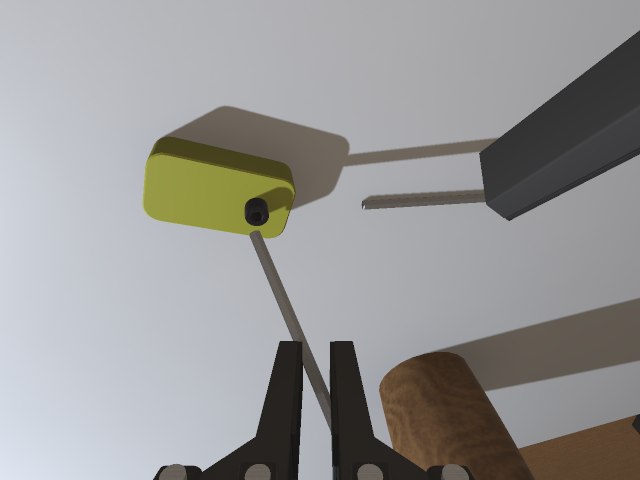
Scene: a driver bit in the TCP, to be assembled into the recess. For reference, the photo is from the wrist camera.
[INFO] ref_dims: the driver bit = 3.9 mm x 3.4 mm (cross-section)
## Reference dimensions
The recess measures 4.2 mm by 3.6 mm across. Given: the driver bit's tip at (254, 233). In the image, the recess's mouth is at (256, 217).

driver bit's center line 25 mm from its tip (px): (283, 301)
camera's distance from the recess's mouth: 12.6 cm
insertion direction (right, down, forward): [-0.16, -0.60, 0.78]
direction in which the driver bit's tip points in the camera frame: [-0.41, -0.84, 0.35]
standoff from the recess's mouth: 2.1 mm
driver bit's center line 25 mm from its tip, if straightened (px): (256, 286)
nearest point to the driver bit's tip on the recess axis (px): (257, 220)

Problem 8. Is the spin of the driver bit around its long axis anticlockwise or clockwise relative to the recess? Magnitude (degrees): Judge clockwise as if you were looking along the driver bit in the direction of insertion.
anticlockwise, 17 degrees

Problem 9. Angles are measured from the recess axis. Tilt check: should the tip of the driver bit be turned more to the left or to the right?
right

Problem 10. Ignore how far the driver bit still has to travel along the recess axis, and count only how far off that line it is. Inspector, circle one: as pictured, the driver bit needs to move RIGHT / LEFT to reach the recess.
Right

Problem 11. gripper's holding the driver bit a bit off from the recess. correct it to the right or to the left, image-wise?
to the right

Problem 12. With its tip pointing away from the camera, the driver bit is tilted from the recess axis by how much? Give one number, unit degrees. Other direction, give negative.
-27

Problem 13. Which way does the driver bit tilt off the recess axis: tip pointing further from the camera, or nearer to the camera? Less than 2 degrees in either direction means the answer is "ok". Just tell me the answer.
nearer

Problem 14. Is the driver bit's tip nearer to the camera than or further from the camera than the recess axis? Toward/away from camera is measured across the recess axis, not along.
further

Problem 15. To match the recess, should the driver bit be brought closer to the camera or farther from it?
Closer
